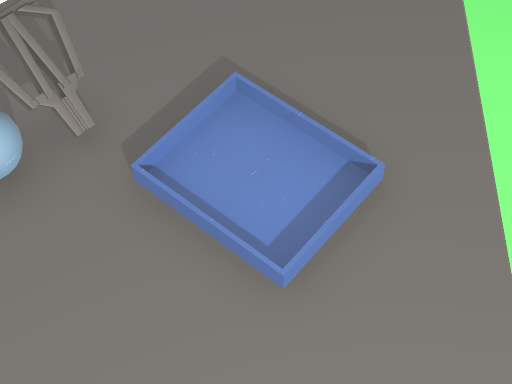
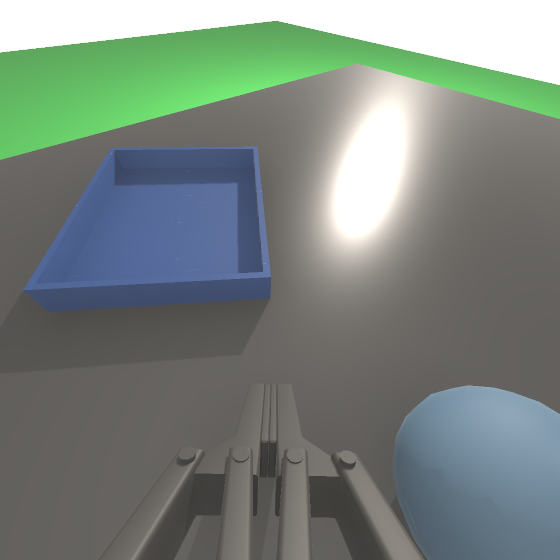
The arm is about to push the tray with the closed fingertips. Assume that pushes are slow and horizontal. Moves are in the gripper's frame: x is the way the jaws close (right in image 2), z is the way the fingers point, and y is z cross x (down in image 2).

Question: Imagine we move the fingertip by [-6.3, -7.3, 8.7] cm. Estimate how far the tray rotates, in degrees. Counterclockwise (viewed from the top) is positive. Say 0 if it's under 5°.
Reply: 0

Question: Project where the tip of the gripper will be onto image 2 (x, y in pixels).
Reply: [186, 224]

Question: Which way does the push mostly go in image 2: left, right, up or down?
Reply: up

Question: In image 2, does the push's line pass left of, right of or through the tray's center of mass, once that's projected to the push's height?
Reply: Through it

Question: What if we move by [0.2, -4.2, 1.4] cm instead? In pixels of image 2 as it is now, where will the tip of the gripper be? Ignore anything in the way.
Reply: [277, 297]
